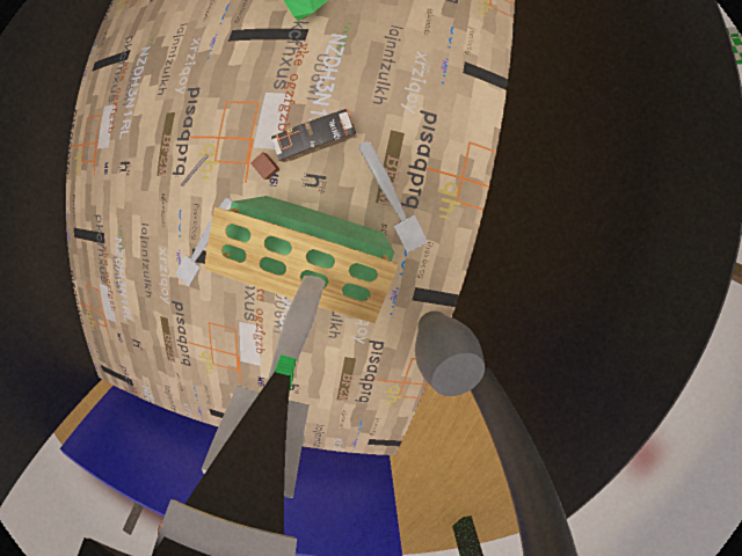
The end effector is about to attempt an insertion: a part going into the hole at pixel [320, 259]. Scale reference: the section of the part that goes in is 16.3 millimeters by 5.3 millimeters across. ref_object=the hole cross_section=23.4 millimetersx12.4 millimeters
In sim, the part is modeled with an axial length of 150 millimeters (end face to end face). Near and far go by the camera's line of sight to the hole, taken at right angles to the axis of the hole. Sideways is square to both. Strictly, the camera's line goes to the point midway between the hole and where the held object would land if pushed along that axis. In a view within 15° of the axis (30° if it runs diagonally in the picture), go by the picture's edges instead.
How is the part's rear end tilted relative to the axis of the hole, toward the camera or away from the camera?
Away
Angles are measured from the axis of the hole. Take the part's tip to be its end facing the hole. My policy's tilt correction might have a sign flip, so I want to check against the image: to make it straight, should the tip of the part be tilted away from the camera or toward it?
The tip should be tilted away from the camera.
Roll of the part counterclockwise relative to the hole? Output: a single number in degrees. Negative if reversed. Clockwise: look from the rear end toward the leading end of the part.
4
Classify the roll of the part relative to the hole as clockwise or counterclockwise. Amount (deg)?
Counterclockwise, 4°
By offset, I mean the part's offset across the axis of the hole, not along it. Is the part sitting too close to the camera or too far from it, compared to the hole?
Too far
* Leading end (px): (314, 278)
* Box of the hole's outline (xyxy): [305, 249, 335, 268]
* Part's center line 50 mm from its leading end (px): (300, 316)
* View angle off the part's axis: 27°
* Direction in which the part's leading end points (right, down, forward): [-0.02, -0.42, 0.91]
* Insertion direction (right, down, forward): [-0.05, -0.33, 0.94]
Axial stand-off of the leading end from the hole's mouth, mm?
Hard to tell from this far: probably 4 to 26 mm. A closer look would help.
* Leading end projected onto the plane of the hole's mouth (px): (317, 271)
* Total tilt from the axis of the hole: 6°
